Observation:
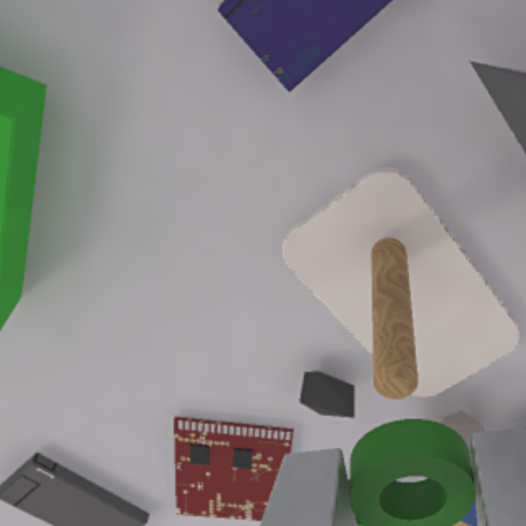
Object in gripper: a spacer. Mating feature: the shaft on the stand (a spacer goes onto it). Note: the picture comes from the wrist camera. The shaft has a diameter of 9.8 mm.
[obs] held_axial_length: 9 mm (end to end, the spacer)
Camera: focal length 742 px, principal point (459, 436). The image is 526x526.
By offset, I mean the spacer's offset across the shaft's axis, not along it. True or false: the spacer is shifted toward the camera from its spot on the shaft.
True

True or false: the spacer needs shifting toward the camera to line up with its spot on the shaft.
False

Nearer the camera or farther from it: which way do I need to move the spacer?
Farther from it.

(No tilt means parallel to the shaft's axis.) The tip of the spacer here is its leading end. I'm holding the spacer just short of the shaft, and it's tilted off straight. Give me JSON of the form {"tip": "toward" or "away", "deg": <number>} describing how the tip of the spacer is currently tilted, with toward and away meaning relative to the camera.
{"tip": "toward", "deg": 3}

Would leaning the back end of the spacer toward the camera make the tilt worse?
No

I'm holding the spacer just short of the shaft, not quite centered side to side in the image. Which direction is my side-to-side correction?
Leftward.

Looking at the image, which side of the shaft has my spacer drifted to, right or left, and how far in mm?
Right, 1.9 mm
